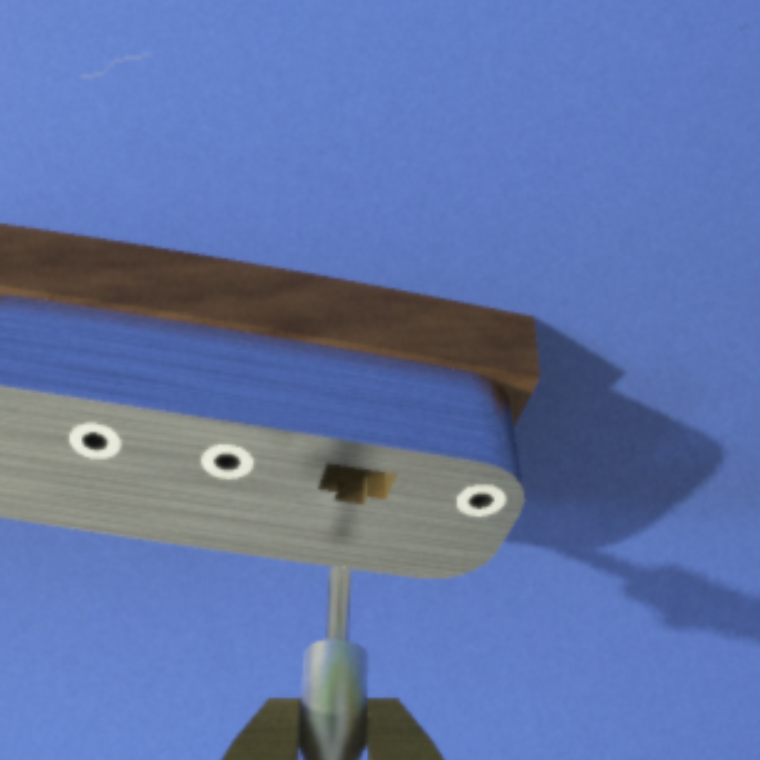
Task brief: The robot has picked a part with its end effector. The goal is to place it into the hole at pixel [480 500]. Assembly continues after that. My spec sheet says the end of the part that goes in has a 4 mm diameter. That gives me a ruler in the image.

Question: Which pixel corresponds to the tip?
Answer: [340, 570]
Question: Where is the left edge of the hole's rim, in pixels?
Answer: [468, 501]
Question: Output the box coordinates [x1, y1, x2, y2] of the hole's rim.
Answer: [468, 492, 493, 508]
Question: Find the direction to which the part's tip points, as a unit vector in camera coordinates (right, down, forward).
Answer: [0.05, -0.74, 0.67]
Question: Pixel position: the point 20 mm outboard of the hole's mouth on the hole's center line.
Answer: [491, 598]
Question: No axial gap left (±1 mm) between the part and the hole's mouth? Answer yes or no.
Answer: no
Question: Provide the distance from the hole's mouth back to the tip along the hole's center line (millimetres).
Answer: 4 mm
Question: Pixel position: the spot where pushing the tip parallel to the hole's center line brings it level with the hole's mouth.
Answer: [340, 551]
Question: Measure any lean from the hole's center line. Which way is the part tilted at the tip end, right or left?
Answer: Right
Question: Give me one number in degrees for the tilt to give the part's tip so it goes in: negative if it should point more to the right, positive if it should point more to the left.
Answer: +2.0°
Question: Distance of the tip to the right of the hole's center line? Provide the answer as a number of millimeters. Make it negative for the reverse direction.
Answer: -25
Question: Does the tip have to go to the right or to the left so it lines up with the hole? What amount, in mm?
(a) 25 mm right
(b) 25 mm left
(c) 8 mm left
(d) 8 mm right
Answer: a
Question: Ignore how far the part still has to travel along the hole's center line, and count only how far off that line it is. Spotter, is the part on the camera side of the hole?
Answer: No
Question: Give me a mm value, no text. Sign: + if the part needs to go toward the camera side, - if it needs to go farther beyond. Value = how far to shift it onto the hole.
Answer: 13
